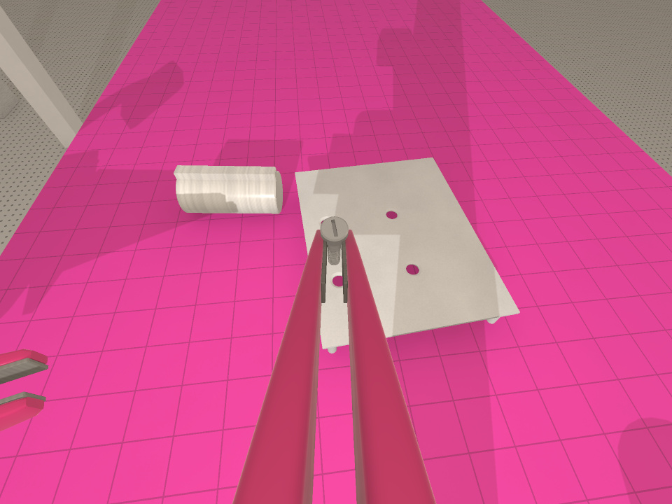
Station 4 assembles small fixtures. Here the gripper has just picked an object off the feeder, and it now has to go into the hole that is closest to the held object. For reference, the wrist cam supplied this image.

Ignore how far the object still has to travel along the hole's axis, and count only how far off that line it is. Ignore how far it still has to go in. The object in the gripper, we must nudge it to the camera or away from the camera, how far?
Away from the camera, 2.0 mm.

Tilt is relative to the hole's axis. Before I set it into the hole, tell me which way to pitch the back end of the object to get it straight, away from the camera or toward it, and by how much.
Away from the camera by 11°

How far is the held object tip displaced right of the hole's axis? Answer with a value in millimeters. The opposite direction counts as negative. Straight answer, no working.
-2.7

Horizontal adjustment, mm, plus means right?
2.7 mm

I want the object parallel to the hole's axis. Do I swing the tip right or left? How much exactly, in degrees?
0°

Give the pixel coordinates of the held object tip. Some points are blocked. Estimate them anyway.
(334, 260)

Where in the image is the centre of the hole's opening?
(339, 279)

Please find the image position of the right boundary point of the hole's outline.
(345, 280)

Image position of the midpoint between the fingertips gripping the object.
(334, 236)

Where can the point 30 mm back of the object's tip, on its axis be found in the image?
(334, 231)

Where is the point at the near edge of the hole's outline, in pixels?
(339, 285)

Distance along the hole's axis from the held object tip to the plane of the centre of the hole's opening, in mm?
22.1 mm

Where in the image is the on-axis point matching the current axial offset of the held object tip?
(339, 256)

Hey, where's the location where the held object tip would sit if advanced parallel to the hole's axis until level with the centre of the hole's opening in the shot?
(334, 282)
